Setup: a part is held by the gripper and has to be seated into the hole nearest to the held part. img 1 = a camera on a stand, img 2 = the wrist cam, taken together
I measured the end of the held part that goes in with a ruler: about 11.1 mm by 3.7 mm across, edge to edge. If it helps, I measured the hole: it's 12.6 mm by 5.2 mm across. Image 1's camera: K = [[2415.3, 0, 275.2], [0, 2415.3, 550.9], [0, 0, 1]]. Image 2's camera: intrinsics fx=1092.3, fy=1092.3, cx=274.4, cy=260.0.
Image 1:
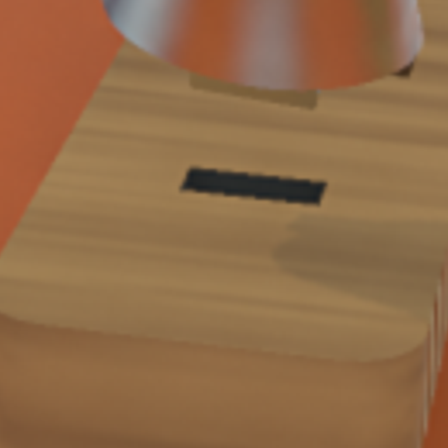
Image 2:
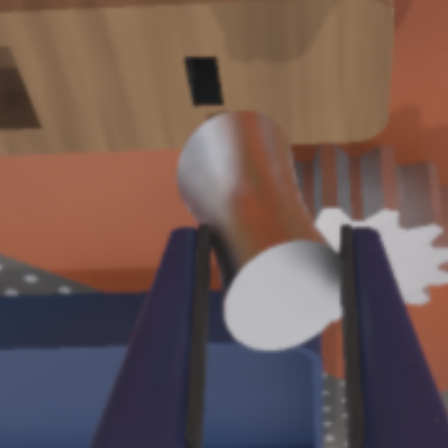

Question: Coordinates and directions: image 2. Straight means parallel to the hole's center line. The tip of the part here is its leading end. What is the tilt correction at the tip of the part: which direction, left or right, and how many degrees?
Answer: Right, 18°

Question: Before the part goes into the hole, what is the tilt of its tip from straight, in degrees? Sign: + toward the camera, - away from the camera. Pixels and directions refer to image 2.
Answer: -7°

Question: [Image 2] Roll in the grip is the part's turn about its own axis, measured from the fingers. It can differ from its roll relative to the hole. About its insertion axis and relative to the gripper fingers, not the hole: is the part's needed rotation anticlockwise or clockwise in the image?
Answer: clockwise

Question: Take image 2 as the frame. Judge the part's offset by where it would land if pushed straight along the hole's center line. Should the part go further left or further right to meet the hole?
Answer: left

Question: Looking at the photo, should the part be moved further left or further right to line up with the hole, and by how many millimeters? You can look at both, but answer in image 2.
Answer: Further left, 3 mm
